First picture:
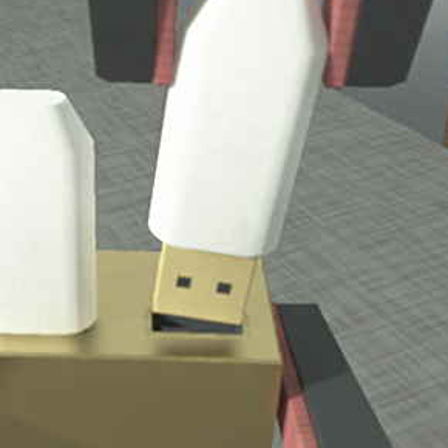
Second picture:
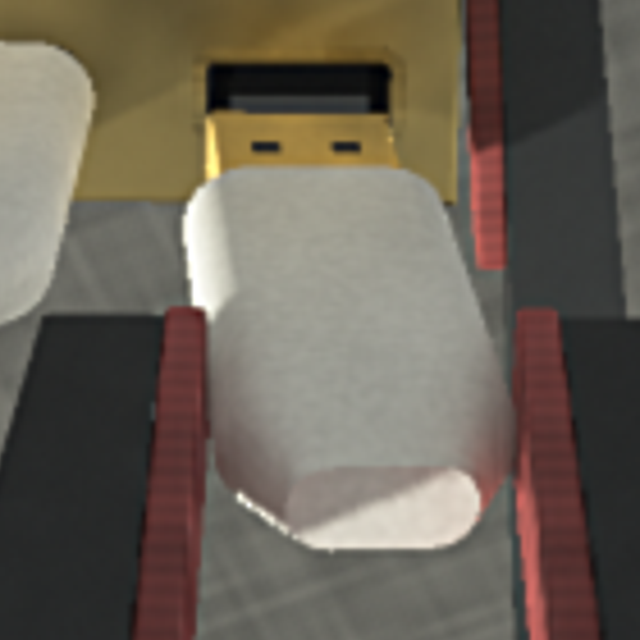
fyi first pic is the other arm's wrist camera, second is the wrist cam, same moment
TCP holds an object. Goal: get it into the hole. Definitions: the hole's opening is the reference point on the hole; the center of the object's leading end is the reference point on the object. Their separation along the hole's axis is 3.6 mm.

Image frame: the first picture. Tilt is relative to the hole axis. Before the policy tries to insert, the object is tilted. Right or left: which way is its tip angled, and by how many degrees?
Left, 7 degrees

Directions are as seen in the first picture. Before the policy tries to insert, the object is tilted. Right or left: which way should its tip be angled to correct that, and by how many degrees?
Right, 7 degrees

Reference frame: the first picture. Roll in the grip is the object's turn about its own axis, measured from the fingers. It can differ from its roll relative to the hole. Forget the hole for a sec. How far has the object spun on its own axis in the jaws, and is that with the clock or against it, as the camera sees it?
3 degrees with the clock

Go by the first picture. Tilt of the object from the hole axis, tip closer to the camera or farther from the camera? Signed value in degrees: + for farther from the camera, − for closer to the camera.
2

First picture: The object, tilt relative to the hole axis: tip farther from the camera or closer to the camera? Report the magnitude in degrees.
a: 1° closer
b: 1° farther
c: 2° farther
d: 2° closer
c

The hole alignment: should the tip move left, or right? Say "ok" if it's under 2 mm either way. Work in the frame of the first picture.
ok

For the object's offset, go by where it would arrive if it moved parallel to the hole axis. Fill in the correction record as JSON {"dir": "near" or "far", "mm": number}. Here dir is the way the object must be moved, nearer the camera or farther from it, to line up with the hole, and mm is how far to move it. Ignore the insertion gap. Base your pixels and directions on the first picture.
{"dir": "far", "mm": 1.9}

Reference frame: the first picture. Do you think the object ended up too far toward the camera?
Yes
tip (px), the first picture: (197, 309)
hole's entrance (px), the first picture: (196, 322)
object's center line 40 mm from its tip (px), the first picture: (256, 22)
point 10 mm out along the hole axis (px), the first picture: (200, 262)
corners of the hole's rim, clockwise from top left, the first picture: (151, 310), (240, 312), (243, 335), (151, 332)
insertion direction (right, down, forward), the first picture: [0.00, 0.86, 0.51]
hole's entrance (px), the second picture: (299, 97)
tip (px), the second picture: (295, 142)
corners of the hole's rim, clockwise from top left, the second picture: (206, 60), (392, 62), (390, 133), (206, 132)
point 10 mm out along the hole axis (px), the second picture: (297, 153)
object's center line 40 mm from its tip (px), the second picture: (371, 457)
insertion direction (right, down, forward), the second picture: [-0.01, -0.36, 0.93]
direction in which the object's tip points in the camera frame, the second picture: [-0.13, -0.40, 0.91]
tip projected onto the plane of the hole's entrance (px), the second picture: (296, 122)
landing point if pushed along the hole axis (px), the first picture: (195, 330)
